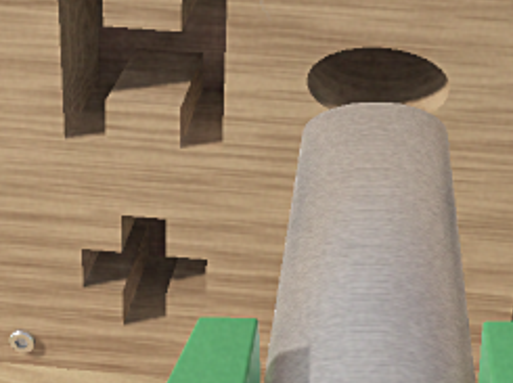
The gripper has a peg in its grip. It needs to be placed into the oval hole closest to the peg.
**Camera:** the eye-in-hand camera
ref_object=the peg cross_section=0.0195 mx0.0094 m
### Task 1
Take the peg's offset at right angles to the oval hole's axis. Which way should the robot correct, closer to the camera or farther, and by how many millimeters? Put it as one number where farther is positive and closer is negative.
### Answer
+1 mm
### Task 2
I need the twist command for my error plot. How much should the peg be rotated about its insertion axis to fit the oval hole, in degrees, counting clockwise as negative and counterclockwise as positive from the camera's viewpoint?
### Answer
-4.8°
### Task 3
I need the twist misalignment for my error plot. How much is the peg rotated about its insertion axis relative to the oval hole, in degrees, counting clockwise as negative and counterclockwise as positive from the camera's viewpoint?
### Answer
4.8°
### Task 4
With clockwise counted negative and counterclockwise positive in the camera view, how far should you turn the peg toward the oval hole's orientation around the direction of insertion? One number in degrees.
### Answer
-4.8°
